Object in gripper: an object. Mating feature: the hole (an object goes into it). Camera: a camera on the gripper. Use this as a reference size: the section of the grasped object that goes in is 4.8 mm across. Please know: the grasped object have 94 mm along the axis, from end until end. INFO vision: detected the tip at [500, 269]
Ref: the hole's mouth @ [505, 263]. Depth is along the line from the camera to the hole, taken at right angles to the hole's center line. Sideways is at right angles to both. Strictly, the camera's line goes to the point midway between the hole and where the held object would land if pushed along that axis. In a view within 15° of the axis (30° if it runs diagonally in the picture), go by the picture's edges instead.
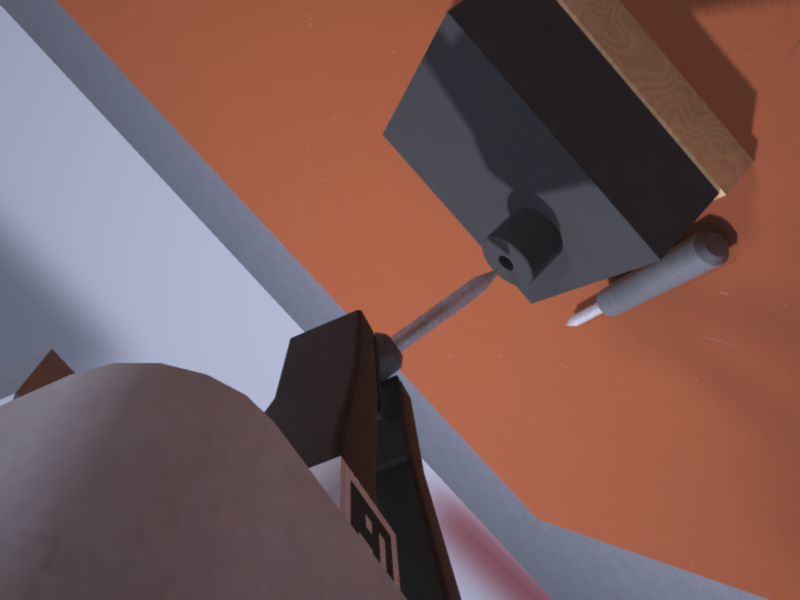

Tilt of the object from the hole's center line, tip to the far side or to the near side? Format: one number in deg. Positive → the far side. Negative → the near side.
-9

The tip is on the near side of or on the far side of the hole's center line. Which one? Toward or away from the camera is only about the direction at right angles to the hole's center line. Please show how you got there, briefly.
Tip at [500, 269], hole at [505, 263]
Gap along the axis ≈ 4.2 mm
Pushed straight in, it lands at [510, 259]
Its miss has a component of 5.5 px to the near side
Scale that way ≈ 1.84 px/mm
Offset = 5.5 / 1.84 = 3.0 mm
So: Near side

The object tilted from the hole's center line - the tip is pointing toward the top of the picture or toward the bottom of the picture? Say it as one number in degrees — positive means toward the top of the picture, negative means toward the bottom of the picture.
-8

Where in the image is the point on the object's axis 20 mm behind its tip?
[439, 313]

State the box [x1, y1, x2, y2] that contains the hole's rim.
[498, 255, 513, 270]

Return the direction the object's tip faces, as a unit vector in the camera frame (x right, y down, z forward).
[0.81, -0.57, 0.14]

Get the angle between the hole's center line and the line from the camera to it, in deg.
61

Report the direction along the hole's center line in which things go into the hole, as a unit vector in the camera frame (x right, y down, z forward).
[0.69, -0.65, 0.32]

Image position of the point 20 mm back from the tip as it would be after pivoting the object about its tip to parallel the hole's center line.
[449, 319]

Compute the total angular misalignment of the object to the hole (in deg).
13
